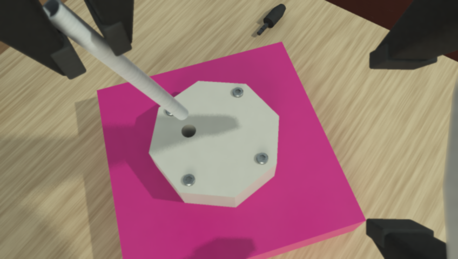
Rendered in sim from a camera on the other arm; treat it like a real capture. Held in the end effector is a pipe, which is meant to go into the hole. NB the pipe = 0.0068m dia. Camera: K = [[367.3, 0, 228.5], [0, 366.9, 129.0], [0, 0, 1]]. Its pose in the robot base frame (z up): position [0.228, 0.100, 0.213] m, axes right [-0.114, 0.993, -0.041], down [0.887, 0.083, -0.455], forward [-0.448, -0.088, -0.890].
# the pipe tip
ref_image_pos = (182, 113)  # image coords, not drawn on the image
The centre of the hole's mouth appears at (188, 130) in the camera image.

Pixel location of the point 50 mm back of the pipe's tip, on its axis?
(133, 74)
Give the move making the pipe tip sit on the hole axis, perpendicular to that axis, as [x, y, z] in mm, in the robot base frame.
[1.1, 1.1, 0.0]
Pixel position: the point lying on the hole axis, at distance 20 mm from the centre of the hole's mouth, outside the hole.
(183, 113)
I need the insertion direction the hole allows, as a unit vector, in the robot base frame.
[0.00, 0.00, -1.00]
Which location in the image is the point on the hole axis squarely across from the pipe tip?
(184, 115)
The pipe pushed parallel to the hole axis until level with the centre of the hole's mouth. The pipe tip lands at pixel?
(187, 128)
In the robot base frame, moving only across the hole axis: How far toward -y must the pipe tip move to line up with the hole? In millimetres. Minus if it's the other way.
-1.1
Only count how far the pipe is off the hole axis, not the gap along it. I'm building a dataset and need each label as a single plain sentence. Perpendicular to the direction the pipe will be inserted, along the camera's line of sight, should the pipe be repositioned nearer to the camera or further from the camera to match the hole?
It should be repositioned nearer to the camera.
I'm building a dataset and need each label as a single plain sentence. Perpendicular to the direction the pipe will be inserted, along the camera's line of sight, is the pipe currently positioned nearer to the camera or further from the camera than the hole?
It is positioned further from the camera.
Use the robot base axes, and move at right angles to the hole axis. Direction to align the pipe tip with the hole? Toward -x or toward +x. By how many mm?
+x, 1.1 mm
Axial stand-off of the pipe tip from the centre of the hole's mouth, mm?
17.2 mm
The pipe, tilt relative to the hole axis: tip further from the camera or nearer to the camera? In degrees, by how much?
further, 7°
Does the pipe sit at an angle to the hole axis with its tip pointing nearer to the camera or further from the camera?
further
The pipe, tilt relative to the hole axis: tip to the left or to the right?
right
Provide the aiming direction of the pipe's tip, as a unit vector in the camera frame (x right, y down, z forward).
[0.26, 0.26, 0.93]
